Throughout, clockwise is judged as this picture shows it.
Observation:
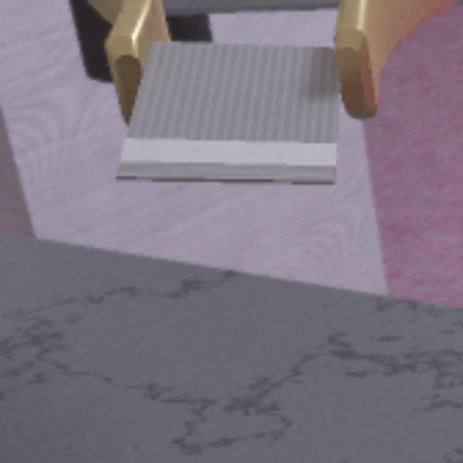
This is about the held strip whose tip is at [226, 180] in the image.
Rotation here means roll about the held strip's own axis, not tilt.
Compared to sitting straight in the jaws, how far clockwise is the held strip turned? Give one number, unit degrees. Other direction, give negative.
4
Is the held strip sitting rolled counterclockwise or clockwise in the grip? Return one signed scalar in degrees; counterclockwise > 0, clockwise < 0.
-4
